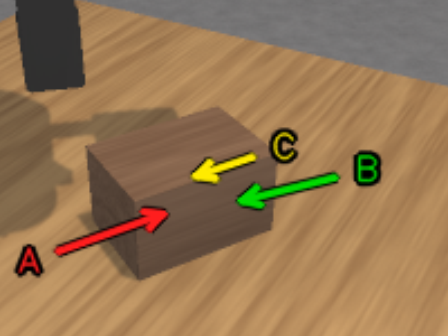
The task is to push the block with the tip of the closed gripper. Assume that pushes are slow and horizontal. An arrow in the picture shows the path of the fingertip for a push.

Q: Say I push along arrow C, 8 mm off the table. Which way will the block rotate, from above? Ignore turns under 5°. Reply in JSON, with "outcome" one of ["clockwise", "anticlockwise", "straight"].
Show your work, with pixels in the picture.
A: The push goes from (252, 157) to (196, 176).
In the picture, it goes mostly left.
The center of mass is at (181, 188). Projected to the push's height, it's at (181, 210).
The push's line passes above the center of mass.
Pushing left, above the center of mass, turns it counterclockwise.
Answer: {"outcome": "anticlockwise"}
